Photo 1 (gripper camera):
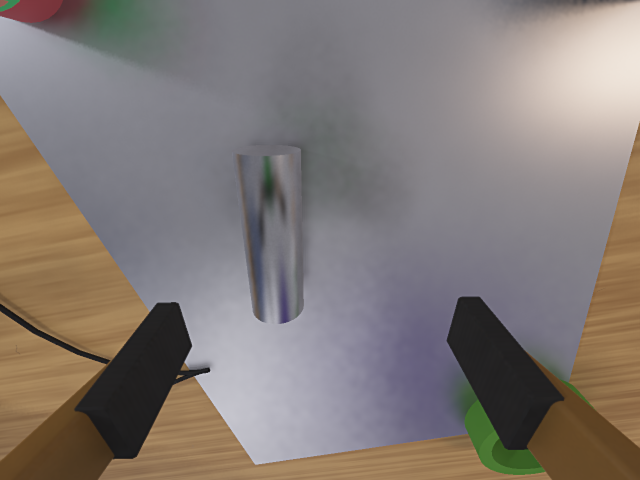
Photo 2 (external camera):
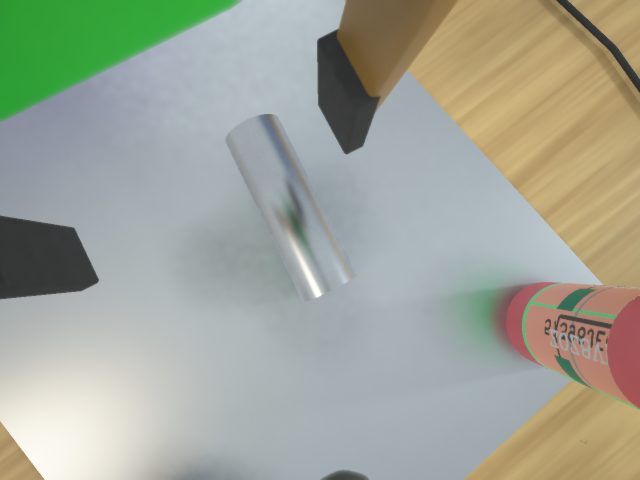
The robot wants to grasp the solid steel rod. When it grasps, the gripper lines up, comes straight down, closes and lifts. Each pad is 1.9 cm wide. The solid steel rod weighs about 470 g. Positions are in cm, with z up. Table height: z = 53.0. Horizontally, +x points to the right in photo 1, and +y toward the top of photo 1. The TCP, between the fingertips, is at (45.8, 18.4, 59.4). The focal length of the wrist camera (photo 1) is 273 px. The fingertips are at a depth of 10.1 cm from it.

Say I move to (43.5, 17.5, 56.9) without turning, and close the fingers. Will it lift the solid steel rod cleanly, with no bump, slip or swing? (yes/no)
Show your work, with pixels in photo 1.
Open fingertips: (164, 301) and (374, 297)
Their height above the table: 3.9 cm
Way in: clear.
Between the pads: nothing. They close 0.9 cm short of it.
Answer: no
